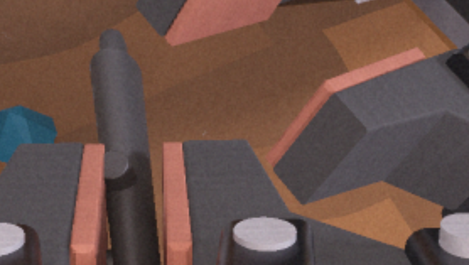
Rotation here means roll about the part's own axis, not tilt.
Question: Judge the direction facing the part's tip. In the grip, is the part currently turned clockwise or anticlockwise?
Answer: Clockwise
